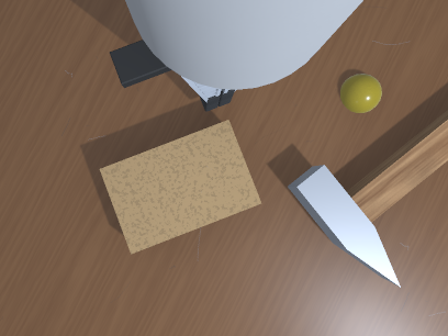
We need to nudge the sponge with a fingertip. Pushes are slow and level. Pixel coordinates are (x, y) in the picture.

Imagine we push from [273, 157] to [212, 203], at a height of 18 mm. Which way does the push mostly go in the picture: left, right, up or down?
left

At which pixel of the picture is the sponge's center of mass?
[181, 186]

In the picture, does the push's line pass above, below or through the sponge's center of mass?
Below it

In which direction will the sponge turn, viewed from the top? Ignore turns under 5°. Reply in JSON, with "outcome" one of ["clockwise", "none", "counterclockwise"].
{"outcome": "clockwise"}
